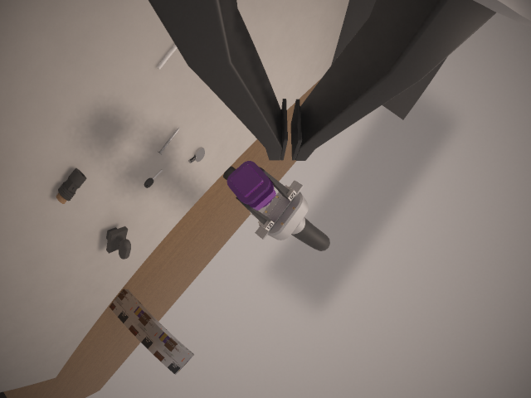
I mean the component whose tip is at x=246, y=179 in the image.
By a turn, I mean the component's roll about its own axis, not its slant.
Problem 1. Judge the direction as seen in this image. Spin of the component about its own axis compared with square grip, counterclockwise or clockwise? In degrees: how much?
Clockwise, 12 degrees
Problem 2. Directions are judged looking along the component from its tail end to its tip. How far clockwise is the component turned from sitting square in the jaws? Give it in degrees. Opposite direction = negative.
-12
